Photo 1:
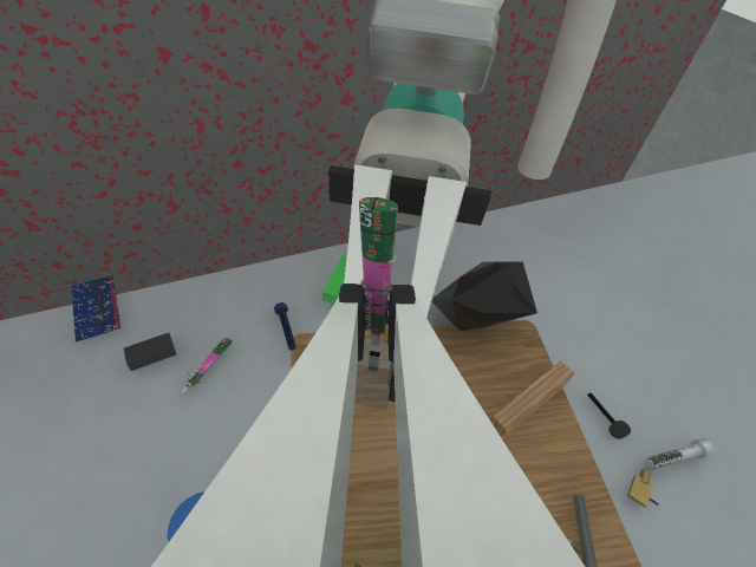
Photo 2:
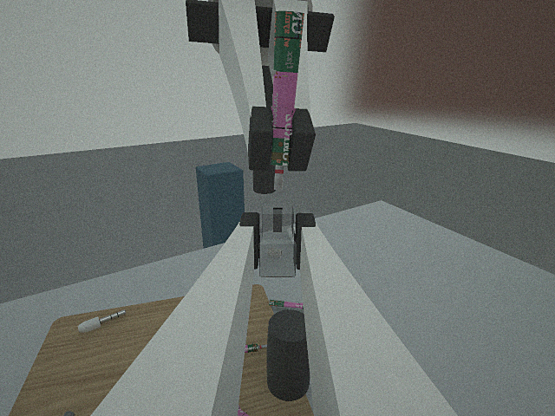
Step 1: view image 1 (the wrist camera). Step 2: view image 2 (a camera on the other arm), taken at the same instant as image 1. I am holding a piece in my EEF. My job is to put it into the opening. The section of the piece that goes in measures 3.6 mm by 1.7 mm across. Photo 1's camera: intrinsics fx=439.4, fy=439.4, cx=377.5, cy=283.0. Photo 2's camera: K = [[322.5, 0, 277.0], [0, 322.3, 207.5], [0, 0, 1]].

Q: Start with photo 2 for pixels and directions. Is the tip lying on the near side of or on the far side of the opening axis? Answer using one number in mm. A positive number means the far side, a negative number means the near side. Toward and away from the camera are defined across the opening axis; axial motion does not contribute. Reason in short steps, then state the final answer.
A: Photo 2: tip at (278, 189), opening at (277, 208)
Photo 1: tip at (375, 343), opening at (374, 353)
Let g be the gap along the axis, d the offset away from photo 2's camera, and s the offset to the right in photo 2
s ≈ 0.0 mm
In photo 2 it looks 8.3 mm out along the axis: 0.92 g + 0.4 d = 8.3
In photo 1 it looks 3.8 mm out along the axis: 0.54 g - 0.84 d + 0.06 s = 3.8
Solving: g = 8.6 mm, d = 1.0 mm
=> 1.0

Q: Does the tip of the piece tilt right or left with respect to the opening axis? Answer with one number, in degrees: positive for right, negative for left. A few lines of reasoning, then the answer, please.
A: Tip at (278, 189)
50 mm back along its center line: (286, 65)
If it were straight, that would be at (279, 64)
The difference has a component of 6.7 px right
At about 2.64 px/mm, that's 6.7 / 2.64 = 2.5 mm
Its back end leans asin(2.5 / 50) = 3° that way, so its tip points left
=> -3
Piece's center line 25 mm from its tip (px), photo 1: (376, 303)
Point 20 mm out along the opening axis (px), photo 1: (378, 323)
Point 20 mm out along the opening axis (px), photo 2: (278, 164)
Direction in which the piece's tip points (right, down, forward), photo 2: [-0.06, 0.92, 0.38]
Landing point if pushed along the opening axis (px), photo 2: (277, 207)
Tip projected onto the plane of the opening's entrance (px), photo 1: (374, 355)

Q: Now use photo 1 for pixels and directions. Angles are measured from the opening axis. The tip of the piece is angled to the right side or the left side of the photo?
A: It is angled to the right side.

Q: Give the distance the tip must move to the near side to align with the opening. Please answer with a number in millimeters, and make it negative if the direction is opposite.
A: -1.0
